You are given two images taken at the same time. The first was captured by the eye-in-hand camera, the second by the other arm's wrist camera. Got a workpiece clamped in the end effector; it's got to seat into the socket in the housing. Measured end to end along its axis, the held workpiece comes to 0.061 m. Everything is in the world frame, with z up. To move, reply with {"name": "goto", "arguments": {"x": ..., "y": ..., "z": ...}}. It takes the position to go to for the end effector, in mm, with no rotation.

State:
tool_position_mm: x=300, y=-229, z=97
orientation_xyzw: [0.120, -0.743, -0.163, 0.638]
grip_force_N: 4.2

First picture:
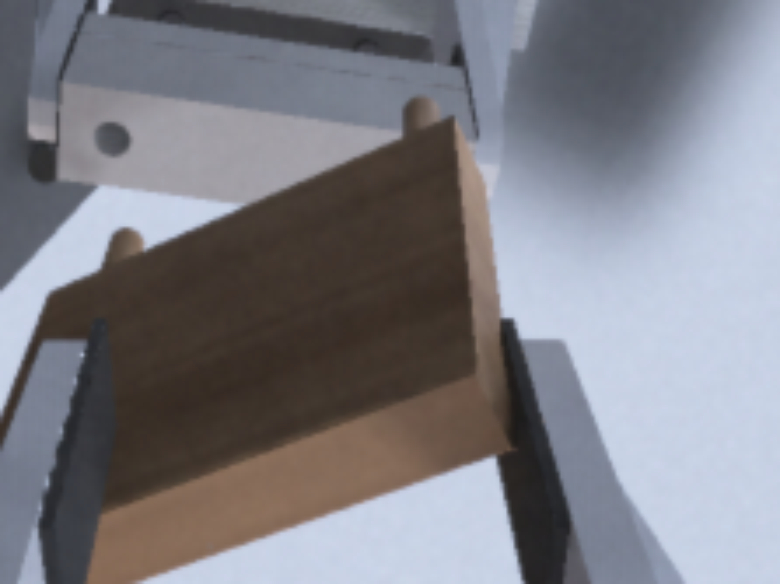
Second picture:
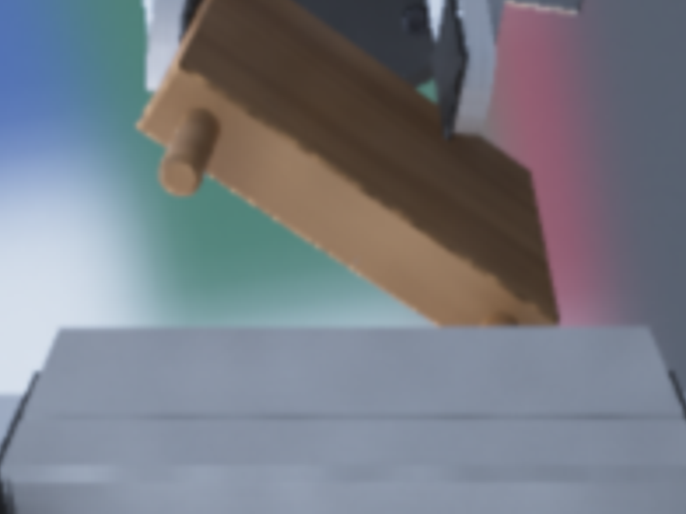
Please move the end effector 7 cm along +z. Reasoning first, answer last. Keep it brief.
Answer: Now at x=300, y=-229, z=97
Move by x=0, y=0, z=70
x: 300 + 0 = 300
y: -229 + 0 = -229
z: 97 + 70 = 167
Answer: {"name": "goto", "arguments": {"x": 300, "y": -229, "z": 167}}
